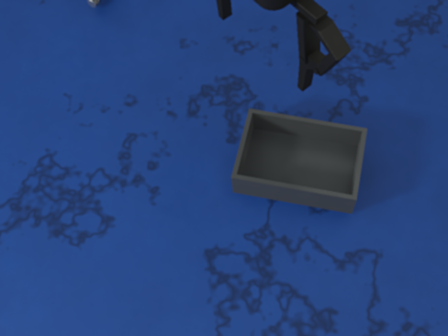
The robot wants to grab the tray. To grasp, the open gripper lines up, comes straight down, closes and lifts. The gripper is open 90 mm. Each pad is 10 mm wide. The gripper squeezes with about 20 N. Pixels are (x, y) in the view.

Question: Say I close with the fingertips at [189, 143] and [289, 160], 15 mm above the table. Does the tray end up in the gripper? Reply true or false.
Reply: true
